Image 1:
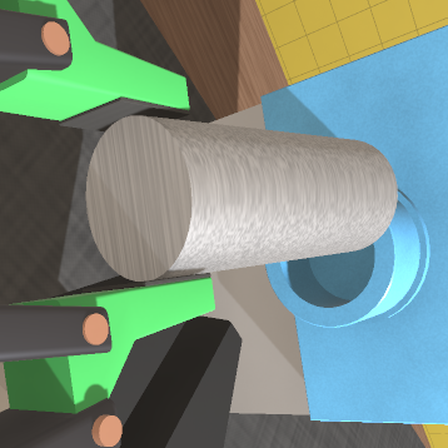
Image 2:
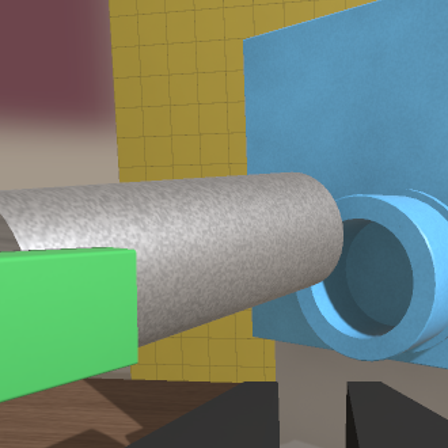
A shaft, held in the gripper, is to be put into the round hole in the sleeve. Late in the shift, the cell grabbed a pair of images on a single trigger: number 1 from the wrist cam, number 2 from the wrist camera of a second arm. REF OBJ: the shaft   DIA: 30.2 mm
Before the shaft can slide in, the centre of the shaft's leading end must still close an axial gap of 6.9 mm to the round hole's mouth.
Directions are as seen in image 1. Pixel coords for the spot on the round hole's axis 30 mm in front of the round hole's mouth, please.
(270, 263)
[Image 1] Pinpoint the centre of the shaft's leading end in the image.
(345, 196)
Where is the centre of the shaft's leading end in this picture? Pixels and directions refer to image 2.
(295, 230)
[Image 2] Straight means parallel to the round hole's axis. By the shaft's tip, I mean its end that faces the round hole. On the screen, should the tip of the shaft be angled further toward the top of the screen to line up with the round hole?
No
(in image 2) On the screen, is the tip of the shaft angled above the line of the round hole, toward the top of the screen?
Yes
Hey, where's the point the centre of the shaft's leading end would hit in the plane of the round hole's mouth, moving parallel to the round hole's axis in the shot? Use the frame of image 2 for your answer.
(310, 229)
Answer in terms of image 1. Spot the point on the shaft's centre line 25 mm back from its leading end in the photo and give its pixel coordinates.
(292, 197)
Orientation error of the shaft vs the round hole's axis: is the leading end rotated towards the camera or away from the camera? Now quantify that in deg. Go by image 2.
1 deg towards
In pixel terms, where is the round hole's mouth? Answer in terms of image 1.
(324, 255)
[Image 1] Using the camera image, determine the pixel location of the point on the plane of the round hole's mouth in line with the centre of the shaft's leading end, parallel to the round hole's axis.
(356, 196)
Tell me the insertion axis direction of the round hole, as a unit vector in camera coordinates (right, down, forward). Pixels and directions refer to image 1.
[0.62, -0.11, 0.78]
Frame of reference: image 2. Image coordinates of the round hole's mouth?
(358, 279)
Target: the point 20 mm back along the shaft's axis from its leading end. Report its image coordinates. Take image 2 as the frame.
(241, 241)
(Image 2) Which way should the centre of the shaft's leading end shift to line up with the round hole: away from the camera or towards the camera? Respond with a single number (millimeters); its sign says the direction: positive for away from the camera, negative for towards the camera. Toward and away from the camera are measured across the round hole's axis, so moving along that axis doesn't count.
-13.1
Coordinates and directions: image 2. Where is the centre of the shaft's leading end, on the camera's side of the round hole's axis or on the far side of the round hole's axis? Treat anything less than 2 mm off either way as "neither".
far side
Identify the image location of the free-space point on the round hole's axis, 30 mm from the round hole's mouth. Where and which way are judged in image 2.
(283, 294)
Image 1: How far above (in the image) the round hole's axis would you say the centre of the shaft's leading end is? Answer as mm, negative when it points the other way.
16.4
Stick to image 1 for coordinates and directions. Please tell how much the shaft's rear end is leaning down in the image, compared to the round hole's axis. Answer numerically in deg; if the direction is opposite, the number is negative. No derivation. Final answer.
1
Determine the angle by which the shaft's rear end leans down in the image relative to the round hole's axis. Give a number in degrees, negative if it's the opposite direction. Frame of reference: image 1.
1
